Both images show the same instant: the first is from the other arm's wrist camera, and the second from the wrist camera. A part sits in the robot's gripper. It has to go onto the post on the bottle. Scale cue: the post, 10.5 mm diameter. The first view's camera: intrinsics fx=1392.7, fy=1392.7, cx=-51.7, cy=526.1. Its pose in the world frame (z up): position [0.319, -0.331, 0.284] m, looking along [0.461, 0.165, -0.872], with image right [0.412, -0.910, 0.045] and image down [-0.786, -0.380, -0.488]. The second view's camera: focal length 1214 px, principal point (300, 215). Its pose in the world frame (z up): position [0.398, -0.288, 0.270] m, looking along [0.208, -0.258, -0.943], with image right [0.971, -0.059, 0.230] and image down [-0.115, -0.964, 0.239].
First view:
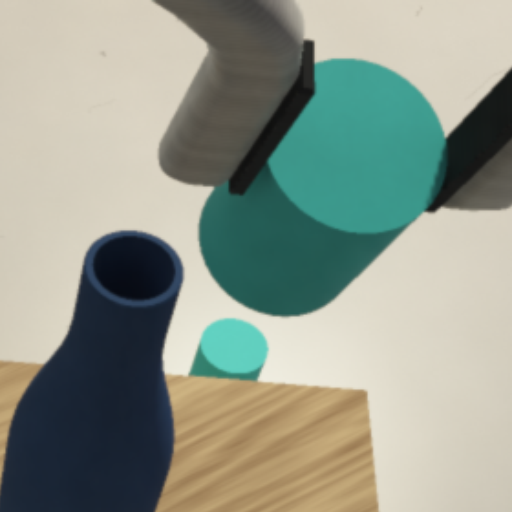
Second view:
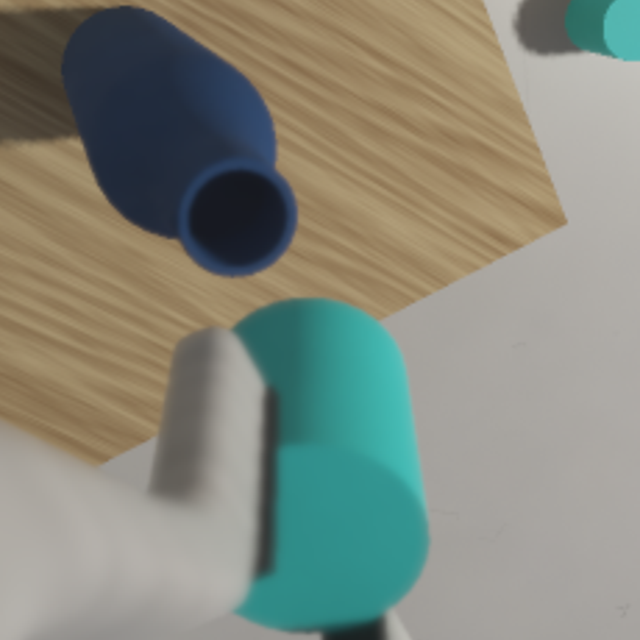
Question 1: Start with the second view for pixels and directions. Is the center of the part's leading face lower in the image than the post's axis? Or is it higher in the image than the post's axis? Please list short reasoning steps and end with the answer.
Leading end at (308, 381), post at (238, 218)
Gap along the axis ≈ 6.9 mm
Pushed straight on, it lands at (289, 352)
Its miss has a component of 137.1 px down in the image
Scale that way ≈ 11.09 px/mm
Offset = 137.1 / 11.09 = 12.4 mm
Final answer: lower

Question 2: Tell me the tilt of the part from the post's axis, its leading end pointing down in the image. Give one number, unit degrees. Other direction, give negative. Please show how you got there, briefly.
Leading end at (308, 381)
10 mm back along its center line: (308, 454)
If it were straight, that would be at (339, 430)
The difference has a component of 23.7 px down in the image
At about 12.35 px/mm, that's 23.7 / 12.35 = 1.9 mm
Its back end leans asin(1.9 / 10) = 11° that way, so its leading end points up in the image
Final answer: -11

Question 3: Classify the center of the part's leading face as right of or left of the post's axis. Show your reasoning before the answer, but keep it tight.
Leading end at (308, 381), post at (238, 218)
Gap along the axis ≈ 6.9 mm
Pushed straight on, it lands at (289, 352)
Its miss has a component of 50.5 px right
Scale that way ≈ 11.4 px/mm
Offset = 50.5 / 11.4 = 4.4 mm
Final answer: right

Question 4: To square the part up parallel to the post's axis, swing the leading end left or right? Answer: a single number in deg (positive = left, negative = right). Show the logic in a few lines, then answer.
Leading end at (308, 381)
10 mm back along its center line: (308, 454)
If it were straight, that would be at (339, 430)
The difference has a component of 29.4 px left
At about 13.02 px/mm, that's 29.4 / 13.02 = 2.3 mm
Its back end leans asin(2.3 / 10) = 13° that way, so its leading end points right
Final answer: 13
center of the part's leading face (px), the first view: (277, 240)
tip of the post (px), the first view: (134, 267)
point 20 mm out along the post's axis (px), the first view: (169, 124)
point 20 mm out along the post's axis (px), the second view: (290, 288)
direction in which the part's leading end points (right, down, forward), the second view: [0.00, -0.43, 0.90]
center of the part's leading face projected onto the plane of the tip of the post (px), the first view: (260, 285)
